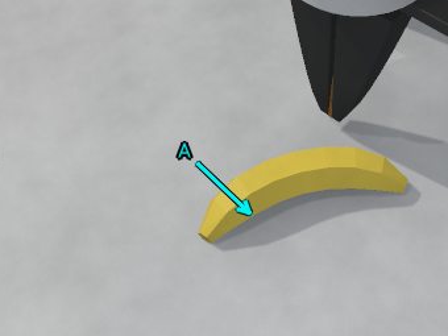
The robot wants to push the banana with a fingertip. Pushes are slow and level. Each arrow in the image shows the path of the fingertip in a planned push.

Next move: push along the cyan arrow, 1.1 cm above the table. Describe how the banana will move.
It slides, and turns counterclockwise by about 25° (seen from above).
